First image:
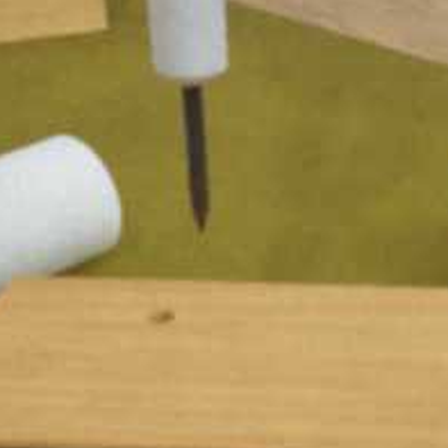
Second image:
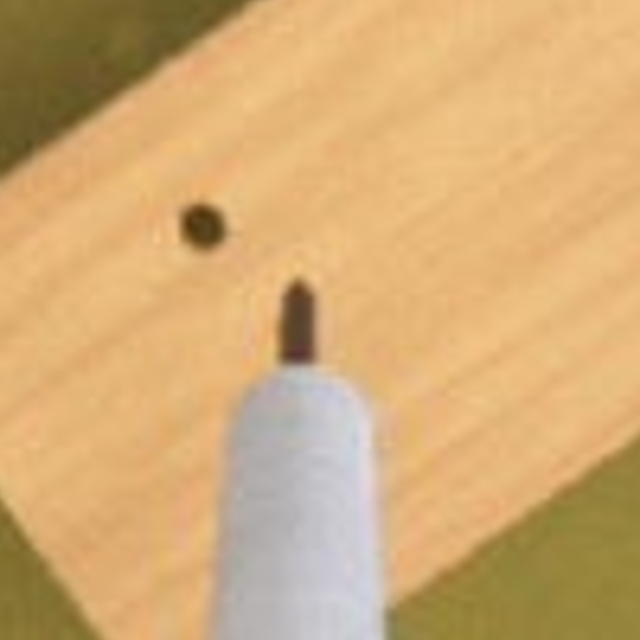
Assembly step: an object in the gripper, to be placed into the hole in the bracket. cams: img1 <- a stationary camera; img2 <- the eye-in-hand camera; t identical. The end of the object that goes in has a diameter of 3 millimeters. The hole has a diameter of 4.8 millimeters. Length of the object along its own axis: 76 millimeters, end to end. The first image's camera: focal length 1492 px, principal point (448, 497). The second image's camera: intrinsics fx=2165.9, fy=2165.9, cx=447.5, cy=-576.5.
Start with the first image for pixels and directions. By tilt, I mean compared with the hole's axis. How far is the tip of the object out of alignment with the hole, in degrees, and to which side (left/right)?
2 degrees, left

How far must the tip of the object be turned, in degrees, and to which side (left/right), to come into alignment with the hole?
2 degrees, right

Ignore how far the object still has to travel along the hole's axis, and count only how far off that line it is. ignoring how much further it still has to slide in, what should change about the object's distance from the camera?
make it farther

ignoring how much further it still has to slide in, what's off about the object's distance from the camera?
it's too close
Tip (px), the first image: (201, 232)
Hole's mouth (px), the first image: (160, 317)
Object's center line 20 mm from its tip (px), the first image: (193, 111)
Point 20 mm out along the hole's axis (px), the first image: (145, 205)
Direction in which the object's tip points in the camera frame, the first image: [-0.04, 0.80, 0.59]
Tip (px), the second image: (298, 279)
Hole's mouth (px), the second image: (201, 227)
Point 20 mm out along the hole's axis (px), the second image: (174, 322)
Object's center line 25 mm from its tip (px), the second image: (297, 421)
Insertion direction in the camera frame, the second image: [0.00, -0.02, 1.00]
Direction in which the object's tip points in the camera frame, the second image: [-0.06, -0.02, 1.00]
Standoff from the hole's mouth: 17.3 mm
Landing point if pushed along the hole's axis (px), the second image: (311, 201)
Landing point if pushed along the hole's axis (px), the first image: (212, 329)

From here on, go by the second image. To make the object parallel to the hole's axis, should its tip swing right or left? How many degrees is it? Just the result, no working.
4 deg right

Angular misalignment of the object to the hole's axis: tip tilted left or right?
Left

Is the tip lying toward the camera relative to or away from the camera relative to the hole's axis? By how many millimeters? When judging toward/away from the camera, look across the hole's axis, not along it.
4.7 mm toward

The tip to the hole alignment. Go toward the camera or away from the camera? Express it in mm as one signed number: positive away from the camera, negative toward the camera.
4.7
